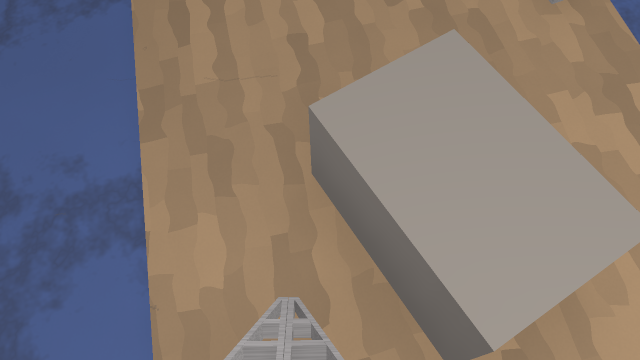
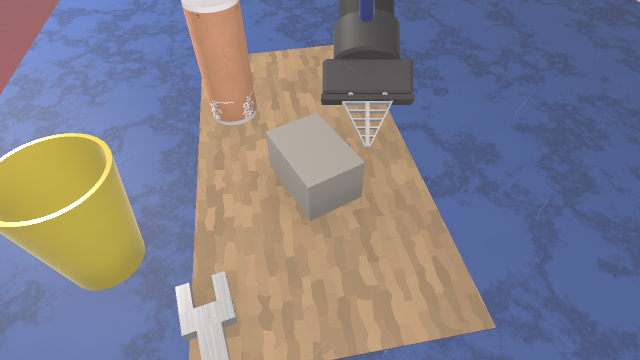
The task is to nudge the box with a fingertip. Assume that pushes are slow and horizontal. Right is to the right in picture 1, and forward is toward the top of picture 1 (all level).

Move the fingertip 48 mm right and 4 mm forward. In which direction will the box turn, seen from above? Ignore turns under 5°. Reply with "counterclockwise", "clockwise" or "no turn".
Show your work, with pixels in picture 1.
The push goes from [288, 302] to [445, 289].
In picture 1, it goes mostly right.
The center of mass is at [451, 196]. Projected to the push's height, it's at [446, 204].
The push's line passes below the center of mass.
Pushing right, below the center of mass, turns it counterclockwise.
Answer: counterclockwise

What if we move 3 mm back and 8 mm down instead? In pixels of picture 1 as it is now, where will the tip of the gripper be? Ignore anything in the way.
[290, 316]

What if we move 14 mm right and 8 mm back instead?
[336, 328]
